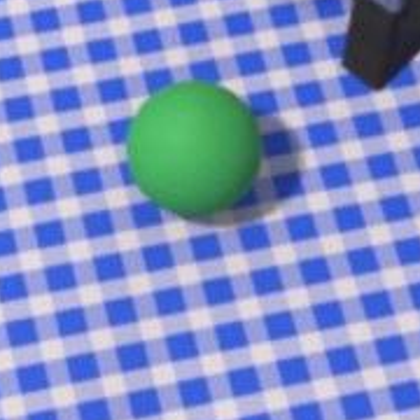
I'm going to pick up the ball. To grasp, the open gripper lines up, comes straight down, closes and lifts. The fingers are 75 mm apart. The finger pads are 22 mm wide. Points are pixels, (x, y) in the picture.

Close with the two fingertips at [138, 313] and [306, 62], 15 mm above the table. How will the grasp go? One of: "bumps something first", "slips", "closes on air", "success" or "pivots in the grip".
success
